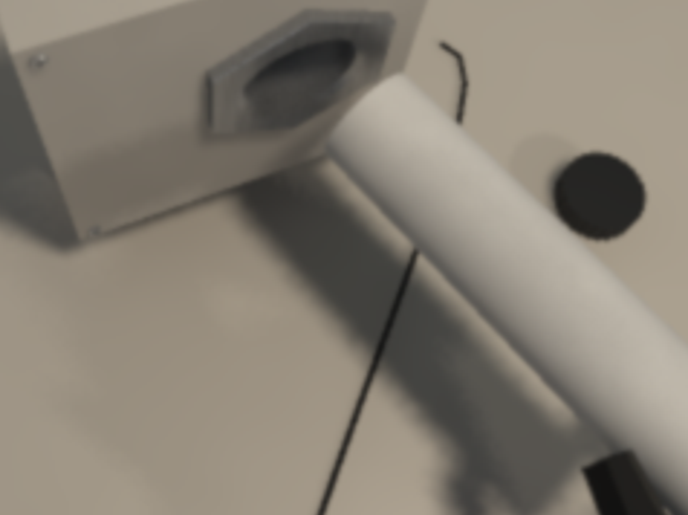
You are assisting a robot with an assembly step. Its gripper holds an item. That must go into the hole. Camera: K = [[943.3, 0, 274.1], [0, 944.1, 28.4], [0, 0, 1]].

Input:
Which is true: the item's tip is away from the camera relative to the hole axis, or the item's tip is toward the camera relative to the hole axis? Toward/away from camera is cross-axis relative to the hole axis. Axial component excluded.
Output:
away
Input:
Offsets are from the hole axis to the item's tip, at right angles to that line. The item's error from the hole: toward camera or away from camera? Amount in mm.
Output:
Away from camera, 16 mm.
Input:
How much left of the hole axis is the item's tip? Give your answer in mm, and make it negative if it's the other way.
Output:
-12
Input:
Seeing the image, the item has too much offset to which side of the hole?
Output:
The right
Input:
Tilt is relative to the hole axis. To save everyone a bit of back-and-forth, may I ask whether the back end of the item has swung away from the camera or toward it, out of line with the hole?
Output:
Away
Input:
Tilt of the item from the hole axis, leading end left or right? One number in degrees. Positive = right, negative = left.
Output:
-18.4
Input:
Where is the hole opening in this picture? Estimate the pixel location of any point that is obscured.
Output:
[302, 80]
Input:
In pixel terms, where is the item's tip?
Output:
[366, 115]
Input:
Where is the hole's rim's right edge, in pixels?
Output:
[358, 53]
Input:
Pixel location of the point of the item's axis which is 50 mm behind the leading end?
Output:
[491, 239]
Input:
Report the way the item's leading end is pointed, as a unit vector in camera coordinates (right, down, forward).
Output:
[-0.65, -0.66, 0.38]
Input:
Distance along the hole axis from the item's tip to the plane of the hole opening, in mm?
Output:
12 mm
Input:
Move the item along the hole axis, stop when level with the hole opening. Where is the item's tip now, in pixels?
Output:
[349, 81]
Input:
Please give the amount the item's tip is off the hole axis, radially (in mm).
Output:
20 mm
